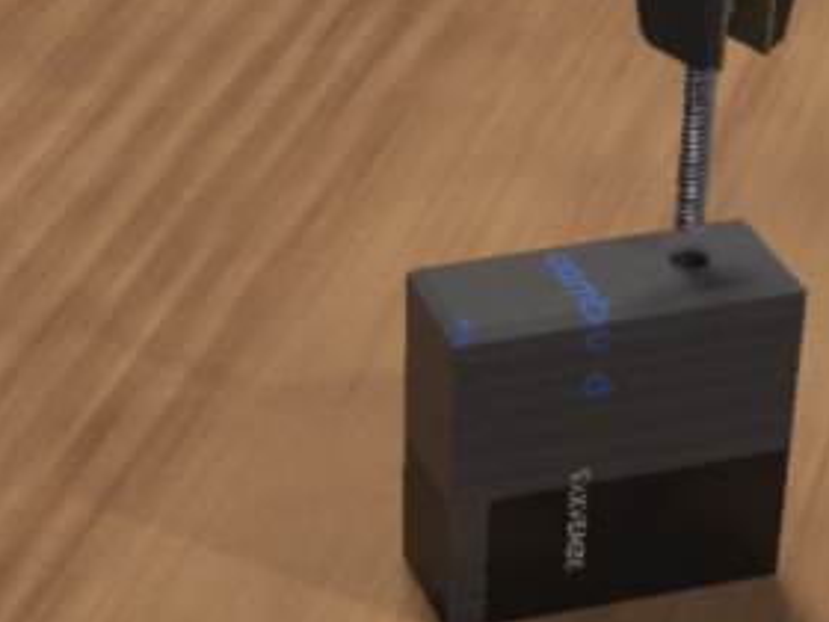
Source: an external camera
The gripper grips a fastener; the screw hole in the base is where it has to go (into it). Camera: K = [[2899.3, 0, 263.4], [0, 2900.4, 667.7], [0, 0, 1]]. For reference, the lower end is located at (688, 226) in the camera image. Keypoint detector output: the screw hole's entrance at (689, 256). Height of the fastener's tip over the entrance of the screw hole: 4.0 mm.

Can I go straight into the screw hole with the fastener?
Yes. It's lined up and straight, so guide it straight in.
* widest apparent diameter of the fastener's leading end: 32 px
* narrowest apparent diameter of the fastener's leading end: 15 px
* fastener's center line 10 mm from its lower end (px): (694, 151)
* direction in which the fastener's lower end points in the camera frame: [0.02, 0.80, 0.60]
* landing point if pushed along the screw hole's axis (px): (686, 256)
